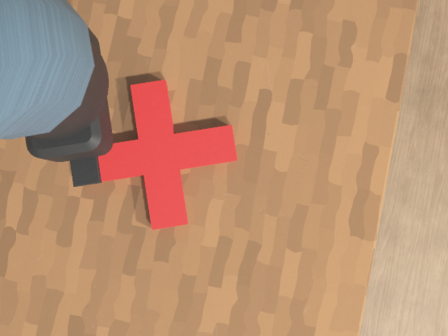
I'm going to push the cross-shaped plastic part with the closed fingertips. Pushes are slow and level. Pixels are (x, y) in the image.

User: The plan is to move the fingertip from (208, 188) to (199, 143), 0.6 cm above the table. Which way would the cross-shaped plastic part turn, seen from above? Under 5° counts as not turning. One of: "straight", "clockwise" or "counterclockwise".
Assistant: counterclockwise
